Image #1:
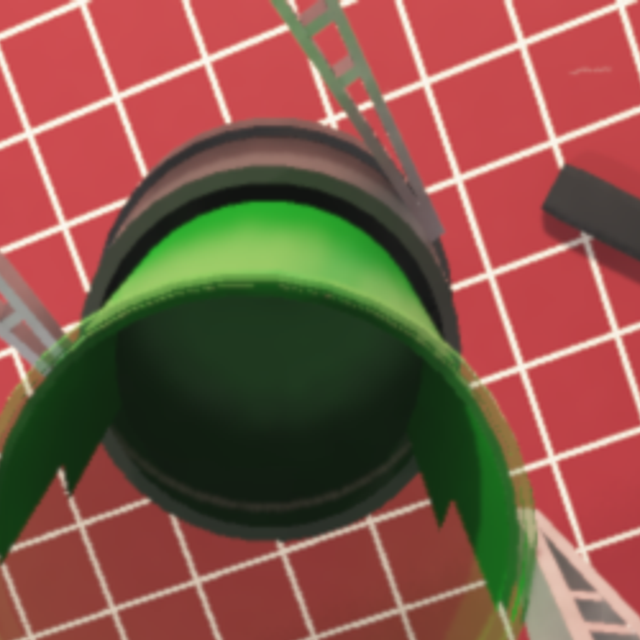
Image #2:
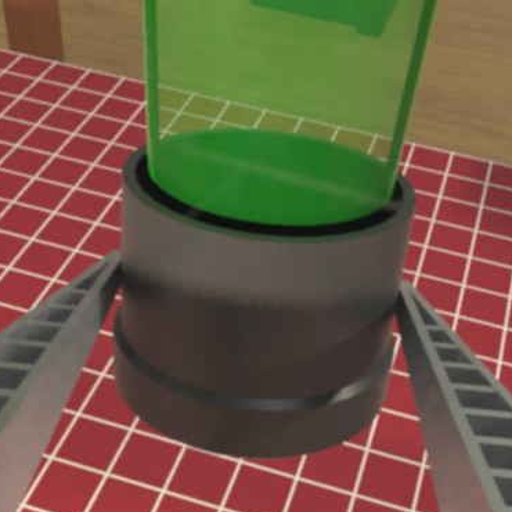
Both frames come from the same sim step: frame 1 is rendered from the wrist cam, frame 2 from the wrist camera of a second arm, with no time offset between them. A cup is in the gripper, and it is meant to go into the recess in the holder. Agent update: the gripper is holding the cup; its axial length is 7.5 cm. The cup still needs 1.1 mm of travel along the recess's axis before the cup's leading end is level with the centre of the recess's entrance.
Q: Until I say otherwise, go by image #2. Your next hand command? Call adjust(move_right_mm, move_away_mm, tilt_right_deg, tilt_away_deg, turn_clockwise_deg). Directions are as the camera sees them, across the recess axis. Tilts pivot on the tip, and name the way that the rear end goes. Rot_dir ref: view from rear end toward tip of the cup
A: adjust(0.0, 0.0, 0, 0, 0)
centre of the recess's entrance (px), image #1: (268, 362)
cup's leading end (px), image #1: (268, 364)
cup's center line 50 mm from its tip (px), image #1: (258, 476)
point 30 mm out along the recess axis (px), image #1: (263, 423)
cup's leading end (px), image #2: (271, 172)
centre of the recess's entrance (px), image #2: (270, 178)
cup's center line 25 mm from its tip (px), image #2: (285, 35)
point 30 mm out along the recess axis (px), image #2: (287, 11)
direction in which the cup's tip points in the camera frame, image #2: [-0.10, 0.85, 0.52]
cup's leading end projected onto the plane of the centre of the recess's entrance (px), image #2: (270, 178)
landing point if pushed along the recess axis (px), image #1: (268, 362)
